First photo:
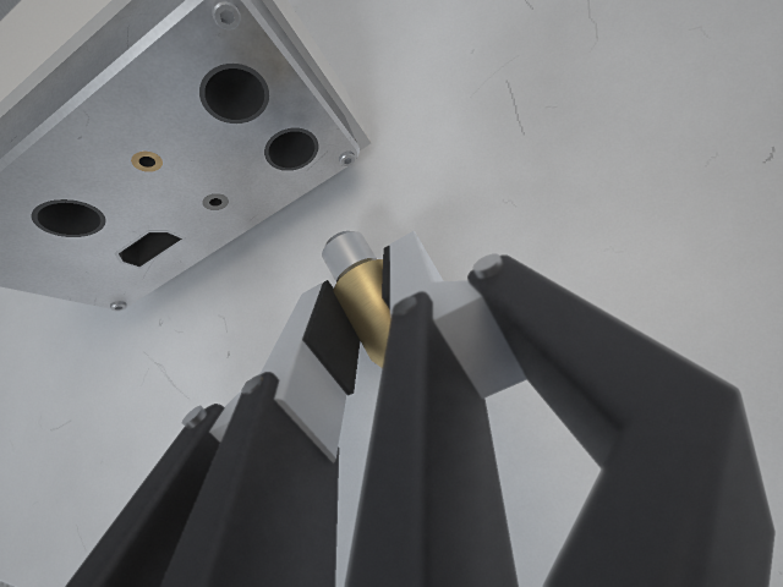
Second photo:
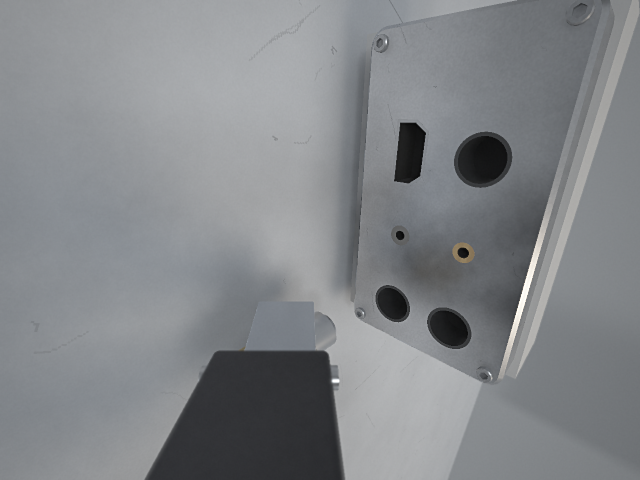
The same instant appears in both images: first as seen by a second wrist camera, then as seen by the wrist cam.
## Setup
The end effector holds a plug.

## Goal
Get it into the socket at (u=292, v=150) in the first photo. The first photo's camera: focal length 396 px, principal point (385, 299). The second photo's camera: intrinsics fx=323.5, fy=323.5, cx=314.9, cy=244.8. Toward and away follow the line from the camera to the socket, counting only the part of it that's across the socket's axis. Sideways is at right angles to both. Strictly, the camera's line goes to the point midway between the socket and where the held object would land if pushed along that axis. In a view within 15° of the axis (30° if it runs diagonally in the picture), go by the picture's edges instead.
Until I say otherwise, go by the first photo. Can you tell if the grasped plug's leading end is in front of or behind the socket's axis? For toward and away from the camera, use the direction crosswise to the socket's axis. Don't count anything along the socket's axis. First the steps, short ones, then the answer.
The first photo: tip at (339, 241), socket at (292, 150)
The second photo: tip at (327, 325), socket at (392, 303)
Let g be the gap along the axis, d the offset away from the first photo's camera, and s the offset to the right in the first photo
s ≈ 3.7 mm
In the first photo it looks 28.4 mm out along the axis: 0.71 g + 0.7 d - 0.01 s = 28.4
In the second photo it looks -7.2 mm across the axis (down is positive): -0.94 d + 0.33 s = -7.2
Solving: g = 31.2 mm, d = 9.0 mm
=> behind

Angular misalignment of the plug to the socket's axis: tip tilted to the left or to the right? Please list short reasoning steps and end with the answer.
Tip at (339, 241)
30 mm back along its center line: (387, 323)
If it were straight, that would be at (373, 328)
The difference has a component of 14.9 px to the right
At about 3.56 px/mm, that's 14.9 / 3.56 = 4.2 mm
Its rear end leans asin(4.2 / 30) = 8° that way, so its tip points to the left
=> left

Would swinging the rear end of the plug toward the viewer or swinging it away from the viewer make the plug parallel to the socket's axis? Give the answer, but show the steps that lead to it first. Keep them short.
Tip at (339, 241)
30 mm back along its center line: (387, 323)
If it were straight, that would be at (373, 328)
The difference has a component of 1.6 px away from the viewer
At about 1.09 px/mm, that's 1.6 / 1.09 = 1.5 mm
Its rear end leans asin(1.5 / 30) = 3° that way, so its tip points toward the viewer
=> toward

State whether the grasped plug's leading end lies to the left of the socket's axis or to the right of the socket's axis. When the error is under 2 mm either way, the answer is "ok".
right
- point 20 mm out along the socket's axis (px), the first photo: (310, 199)
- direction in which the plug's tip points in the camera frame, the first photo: [-0.49, -0.82, 0.30]
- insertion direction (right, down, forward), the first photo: [-0.36, -0.86, 0.36]
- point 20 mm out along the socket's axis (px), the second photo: (364, 322)
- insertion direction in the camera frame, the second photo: [0.69, -0.25, 0.67]
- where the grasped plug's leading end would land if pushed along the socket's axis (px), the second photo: (373, 296)
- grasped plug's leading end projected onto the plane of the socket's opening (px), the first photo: (310, 165)
